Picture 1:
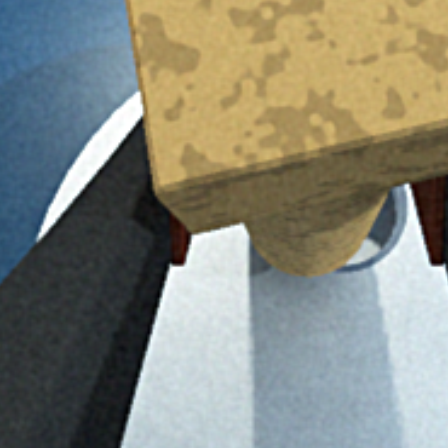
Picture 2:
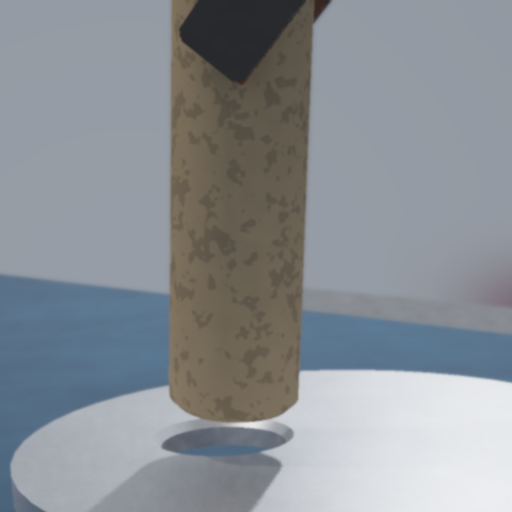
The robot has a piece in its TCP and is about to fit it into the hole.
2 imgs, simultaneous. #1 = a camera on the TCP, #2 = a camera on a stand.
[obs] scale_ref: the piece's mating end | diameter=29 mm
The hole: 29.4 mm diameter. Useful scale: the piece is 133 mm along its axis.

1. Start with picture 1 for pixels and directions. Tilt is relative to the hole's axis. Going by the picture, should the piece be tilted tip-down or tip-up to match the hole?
tip-down

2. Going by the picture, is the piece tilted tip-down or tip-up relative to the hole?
tip-up

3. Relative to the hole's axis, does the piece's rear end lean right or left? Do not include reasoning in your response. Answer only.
left

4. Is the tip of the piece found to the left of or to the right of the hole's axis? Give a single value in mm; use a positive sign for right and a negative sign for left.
-9.1

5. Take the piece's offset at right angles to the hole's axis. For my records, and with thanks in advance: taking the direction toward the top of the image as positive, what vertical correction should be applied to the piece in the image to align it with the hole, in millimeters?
+5.0 mm

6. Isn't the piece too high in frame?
No
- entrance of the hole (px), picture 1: (340, 201)
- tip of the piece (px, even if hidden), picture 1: (307, 210)
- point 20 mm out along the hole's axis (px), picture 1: (351, 178)
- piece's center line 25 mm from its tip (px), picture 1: (307, 191)
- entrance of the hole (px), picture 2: (222, 435)
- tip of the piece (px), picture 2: (233, 403)
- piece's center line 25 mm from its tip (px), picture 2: (235, 295)
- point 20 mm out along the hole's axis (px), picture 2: (218, 352)
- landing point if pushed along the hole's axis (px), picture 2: (235, 447)
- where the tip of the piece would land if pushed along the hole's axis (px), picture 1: (304, 221)

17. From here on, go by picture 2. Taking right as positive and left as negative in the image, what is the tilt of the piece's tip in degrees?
-4°

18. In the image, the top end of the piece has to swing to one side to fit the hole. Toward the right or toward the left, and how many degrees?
Toward the left, 4°
